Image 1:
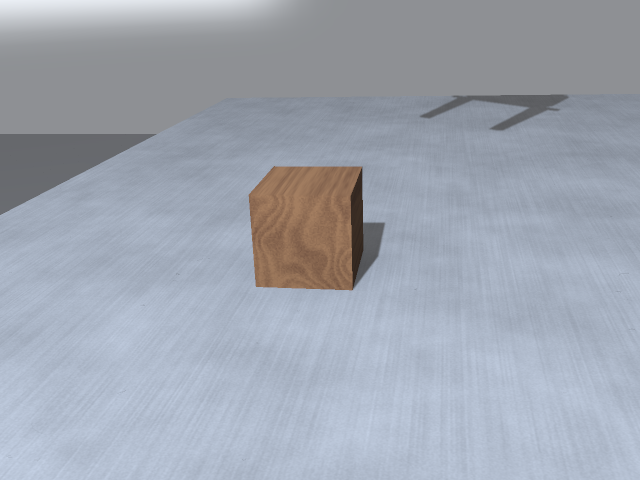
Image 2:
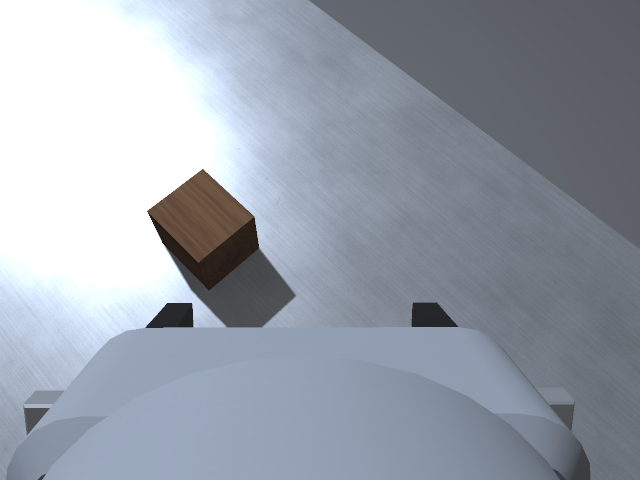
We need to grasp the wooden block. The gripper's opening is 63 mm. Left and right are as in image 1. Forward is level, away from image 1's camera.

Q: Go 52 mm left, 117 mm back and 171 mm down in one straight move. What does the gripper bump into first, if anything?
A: The wooden block
